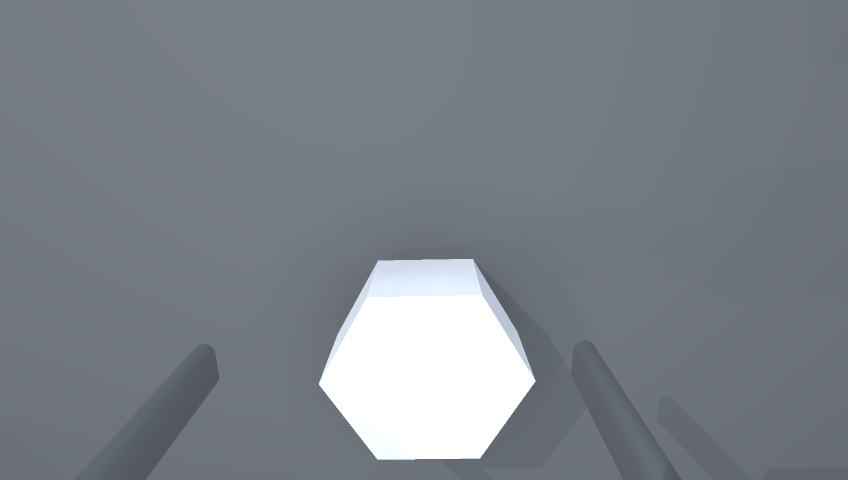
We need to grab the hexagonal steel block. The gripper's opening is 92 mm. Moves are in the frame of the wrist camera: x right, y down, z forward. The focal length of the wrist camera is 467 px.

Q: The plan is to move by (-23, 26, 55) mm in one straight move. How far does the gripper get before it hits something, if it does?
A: About 36 mm

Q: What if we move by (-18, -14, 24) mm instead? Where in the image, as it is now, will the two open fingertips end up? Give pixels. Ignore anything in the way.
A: (192, 299) and (488, 296)

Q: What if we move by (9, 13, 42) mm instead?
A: (296, 369) and (560, 367)

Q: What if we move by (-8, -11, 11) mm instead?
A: (205, 315) and (529, 313)

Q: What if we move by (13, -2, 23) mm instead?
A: (294, 337) and (591, 335)

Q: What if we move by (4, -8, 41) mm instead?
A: (280, 310) and (545, 307)
